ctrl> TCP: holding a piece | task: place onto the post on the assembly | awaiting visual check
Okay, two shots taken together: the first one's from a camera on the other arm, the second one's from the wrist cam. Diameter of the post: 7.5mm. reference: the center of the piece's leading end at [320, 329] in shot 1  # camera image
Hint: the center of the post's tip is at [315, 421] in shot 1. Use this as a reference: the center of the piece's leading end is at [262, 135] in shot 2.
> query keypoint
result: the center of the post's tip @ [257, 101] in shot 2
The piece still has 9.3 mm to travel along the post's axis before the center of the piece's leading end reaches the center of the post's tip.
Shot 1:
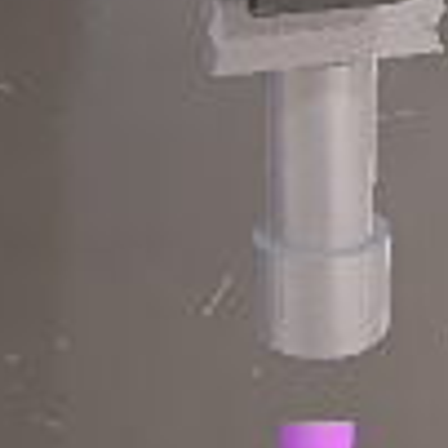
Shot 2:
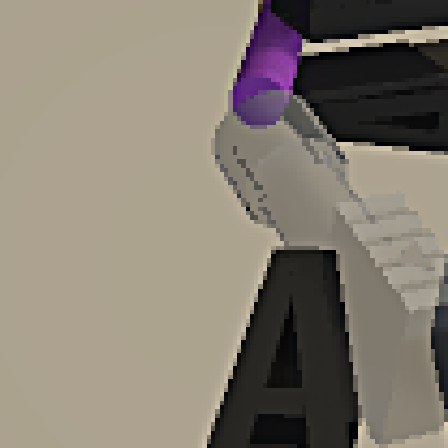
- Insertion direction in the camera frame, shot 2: [0.15, -0.53, 0.83]
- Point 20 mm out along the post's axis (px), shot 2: [235, 173]
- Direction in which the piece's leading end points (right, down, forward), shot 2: [-0.35, -0.62, 0.70]
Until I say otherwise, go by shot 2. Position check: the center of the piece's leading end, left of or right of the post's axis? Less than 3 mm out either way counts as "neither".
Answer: neither
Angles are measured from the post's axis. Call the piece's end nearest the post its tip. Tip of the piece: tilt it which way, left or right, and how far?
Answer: 31° to the right
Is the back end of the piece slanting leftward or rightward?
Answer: It slants rightward.
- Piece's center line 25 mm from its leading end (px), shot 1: [319, 77]
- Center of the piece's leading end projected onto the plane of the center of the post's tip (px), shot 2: [271, 103]
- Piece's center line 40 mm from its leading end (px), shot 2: [410, 350]
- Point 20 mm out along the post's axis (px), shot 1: [322, 223]
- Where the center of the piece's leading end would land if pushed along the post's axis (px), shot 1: [317, 421]
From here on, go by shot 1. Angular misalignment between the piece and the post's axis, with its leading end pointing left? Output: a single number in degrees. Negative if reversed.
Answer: -2
